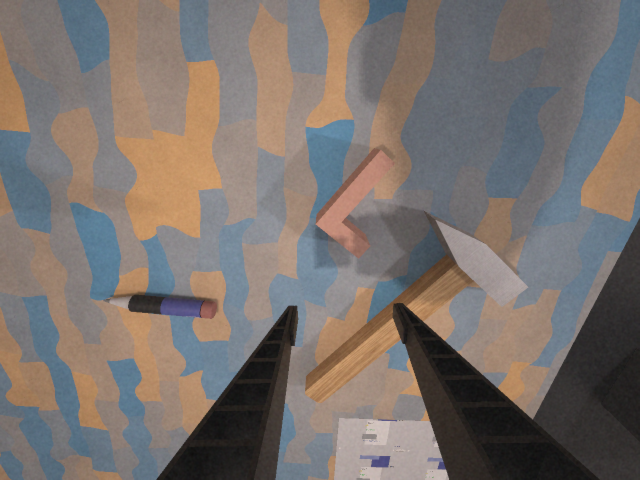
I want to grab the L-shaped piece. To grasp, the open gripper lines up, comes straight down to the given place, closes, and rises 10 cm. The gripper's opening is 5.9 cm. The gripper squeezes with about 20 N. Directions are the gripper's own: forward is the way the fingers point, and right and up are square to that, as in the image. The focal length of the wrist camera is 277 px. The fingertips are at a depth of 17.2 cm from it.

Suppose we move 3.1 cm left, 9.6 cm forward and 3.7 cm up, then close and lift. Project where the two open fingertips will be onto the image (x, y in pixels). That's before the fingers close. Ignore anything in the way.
[270, 214] and [335, 212]

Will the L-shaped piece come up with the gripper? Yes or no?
No

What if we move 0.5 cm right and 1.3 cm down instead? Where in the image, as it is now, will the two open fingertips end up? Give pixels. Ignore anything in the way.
[306, 328] and [398, 326]

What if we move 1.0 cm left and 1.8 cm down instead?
[284, 335] and [375, 333]

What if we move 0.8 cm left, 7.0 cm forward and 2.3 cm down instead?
[297, 286] and [364, 284]

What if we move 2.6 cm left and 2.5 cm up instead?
[251, 278] and [350, 275]

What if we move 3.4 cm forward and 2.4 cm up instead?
[299, 254] and [383, 252]

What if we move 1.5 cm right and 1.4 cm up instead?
[321, 291] and [419, 289]

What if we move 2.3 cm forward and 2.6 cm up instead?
[298, 258] and [386, 256]
